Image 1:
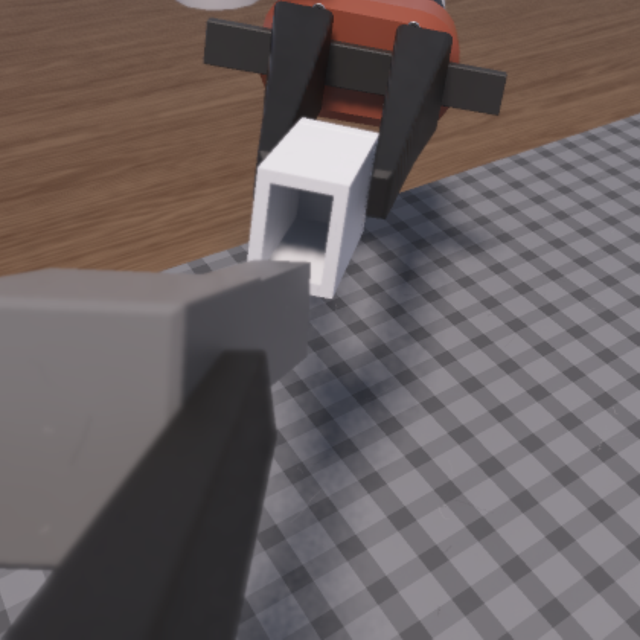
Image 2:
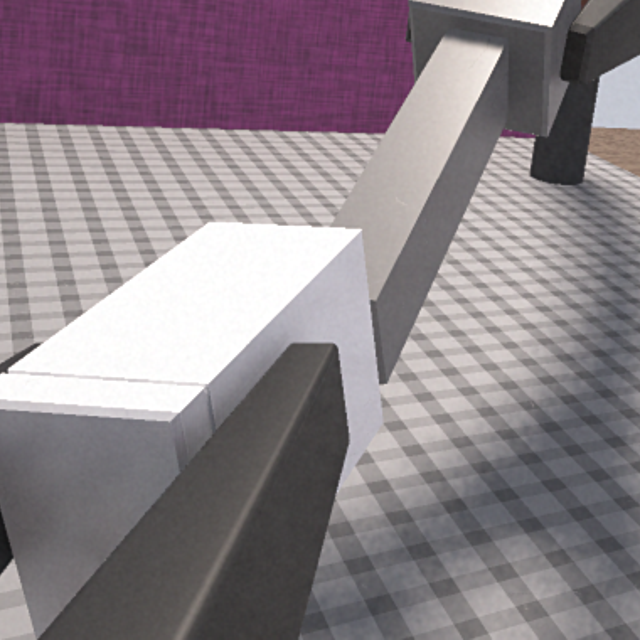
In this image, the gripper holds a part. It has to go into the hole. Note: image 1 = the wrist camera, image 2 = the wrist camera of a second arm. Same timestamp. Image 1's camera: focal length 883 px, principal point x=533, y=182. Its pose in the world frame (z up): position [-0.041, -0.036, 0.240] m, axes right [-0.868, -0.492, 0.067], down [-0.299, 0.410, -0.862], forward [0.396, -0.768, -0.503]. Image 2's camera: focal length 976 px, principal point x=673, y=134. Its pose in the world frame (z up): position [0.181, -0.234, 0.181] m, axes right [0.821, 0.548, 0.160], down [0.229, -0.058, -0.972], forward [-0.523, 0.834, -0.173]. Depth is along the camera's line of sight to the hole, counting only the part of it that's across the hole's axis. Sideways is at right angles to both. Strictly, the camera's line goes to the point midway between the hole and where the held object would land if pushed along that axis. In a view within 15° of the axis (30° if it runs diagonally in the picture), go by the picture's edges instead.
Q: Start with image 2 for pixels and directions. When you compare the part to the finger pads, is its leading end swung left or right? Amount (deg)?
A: right, 1.7°
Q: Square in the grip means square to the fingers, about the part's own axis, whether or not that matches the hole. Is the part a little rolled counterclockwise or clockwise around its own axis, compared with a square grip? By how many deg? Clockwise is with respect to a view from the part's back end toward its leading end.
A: clockwise, 2.9°
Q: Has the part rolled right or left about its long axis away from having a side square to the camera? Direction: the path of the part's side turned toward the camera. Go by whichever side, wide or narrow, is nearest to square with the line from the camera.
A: left
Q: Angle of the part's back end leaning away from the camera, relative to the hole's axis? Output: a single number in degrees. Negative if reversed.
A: -17.5
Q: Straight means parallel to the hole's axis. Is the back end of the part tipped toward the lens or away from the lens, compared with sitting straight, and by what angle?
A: Toward the lens, 17.5°
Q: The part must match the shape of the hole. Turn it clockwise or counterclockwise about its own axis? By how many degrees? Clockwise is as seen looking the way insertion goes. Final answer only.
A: clockwise, 9.5°
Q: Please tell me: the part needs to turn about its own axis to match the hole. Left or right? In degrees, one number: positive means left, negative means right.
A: 9.5
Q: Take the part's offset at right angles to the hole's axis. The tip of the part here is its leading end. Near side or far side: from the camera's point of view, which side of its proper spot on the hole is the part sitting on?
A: Far side
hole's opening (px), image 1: x=296, y=235
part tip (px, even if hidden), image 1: x=281, y=307
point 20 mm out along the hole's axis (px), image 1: x=270, y=275
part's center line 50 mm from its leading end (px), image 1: x=198, y=351
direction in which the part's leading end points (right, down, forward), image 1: [-0.02, 0.00, 1.00]
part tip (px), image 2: x=340, y=340
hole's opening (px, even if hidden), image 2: x=299, y=324
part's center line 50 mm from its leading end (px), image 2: x=451, y=127
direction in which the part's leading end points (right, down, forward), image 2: [-0.15, 0.63, -0.76]
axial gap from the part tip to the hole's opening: 13.7 mm
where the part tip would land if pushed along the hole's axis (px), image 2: x=296, y=394
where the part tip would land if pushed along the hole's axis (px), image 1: x=298, y=278
